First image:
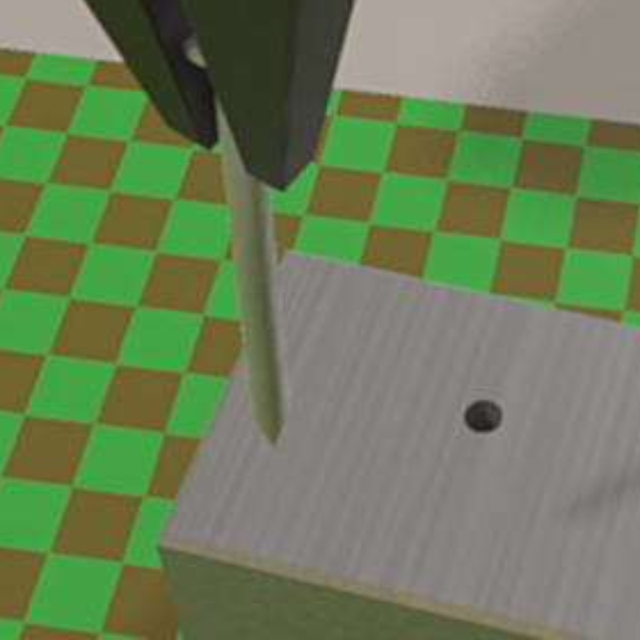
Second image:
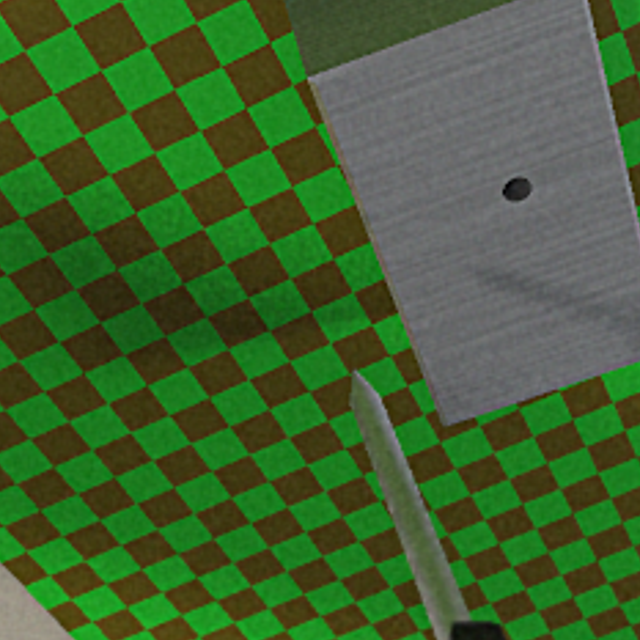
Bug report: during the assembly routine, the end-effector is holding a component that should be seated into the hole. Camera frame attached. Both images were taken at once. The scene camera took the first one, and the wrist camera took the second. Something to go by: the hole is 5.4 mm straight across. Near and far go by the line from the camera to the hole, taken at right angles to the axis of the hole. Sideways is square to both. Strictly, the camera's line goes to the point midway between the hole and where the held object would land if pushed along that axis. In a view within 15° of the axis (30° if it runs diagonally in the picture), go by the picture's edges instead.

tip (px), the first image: (274, 444)
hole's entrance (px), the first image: (483, 416)
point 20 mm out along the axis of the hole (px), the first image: (479, 333)
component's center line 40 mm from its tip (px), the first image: (248, 191)
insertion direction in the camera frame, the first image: [-0.03, 0.66, 0.75]
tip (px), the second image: (353, 371)
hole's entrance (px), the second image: (517, 189)
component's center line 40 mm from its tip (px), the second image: (448, 613)
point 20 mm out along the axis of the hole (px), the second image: (554, 251)
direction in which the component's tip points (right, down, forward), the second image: [-0.17, -0.42, 0.89]
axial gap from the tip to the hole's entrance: 44.9 mm
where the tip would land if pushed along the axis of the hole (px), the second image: (313, 204)
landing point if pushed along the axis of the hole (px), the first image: (310, 633)
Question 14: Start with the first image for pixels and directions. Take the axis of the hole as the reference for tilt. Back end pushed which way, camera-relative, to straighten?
Toward the camera.
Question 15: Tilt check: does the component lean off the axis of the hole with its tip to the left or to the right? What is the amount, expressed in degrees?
left, 2 deg
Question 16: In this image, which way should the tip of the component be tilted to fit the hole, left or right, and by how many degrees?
Right, 2 degrees
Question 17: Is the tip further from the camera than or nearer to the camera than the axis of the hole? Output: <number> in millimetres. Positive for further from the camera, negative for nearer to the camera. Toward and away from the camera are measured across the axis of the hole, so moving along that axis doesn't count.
-28.2
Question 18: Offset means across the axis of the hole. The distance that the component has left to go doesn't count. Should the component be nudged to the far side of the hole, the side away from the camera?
Yes
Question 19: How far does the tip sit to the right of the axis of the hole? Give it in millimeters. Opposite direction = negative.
-25.4
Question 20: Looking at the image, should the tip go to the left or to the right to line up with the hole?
right
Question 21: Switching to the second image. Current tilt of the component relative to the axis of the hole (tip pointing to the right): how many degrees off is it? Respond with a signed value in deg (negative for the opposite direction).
-5
